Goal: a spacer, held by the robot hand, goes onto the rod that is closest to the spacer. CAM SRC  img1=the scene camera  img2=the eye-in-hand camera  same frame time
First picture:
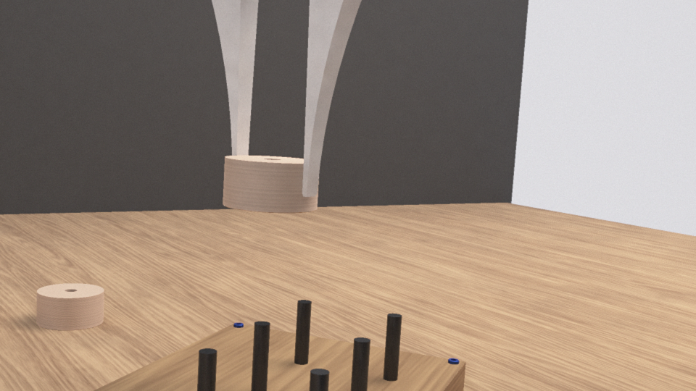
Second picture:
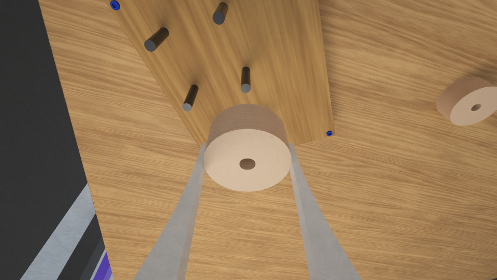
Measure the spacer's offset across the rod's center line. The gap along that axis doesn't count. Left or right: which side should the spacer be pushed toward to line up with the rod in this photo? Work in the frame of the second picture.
left
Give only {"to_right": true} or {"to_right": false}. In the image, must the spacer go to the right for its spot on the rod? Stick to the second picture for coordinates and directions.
{"to_right": false}
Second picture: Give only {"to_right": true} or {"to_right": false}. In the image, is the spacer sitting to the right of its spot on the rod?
{"to_right": true}
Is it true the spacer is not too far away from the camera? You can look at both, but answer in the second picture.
No
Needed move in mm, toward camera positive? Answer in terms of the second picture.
2.6 mm
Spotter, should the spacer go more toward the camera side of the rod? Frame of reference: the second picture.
Yes
